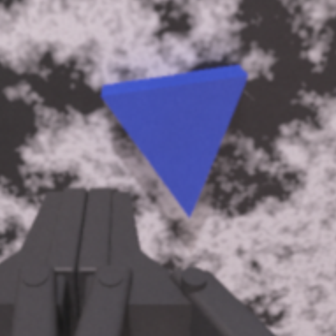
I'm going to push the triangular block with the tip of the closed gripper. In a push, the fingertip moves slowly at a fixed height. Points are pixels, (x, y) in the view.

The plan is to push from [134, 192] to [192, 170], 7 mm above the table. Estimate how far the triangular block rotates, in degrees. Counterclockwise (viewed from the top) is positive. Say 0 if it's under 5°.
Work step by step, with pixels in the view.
In the view, it goes mostly right.
The center of mass is at [177, 126].
The push's line passes below the center of mass.
Pushing right, below the center of mass, turns it counterclockwise.
Answer: 34
